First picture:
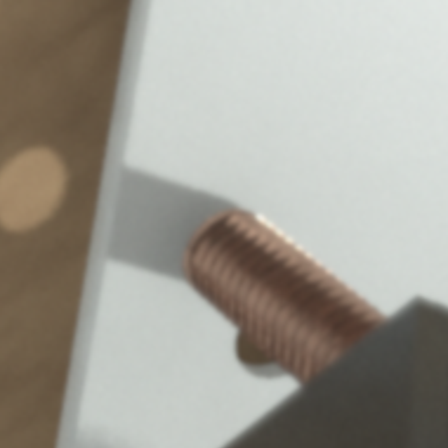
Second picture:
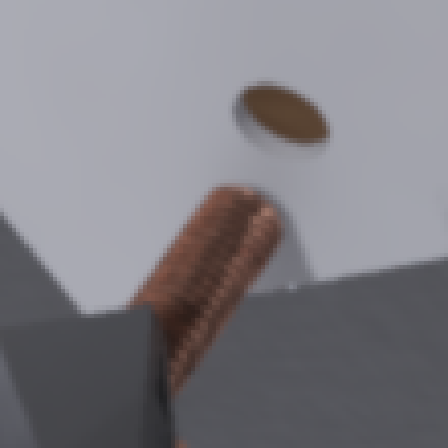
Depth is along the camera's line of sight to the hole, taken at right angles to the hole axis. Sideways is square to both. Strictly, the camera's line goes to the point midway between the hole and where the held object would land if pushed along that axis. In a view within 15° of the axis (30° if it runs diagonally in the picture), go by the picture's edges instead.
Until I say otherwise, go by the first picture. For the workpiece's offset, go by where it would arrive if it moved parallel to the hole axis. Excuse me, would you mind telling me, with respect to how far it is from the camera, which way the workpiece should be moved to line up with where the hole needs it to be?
Farther from the camera

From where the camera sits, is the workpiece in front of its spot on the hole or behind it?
in front

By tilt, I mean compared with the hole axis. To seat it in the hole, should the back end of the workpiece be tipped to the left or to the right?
left

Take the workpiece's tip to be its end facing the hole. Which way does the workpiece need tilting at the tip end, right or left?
Right
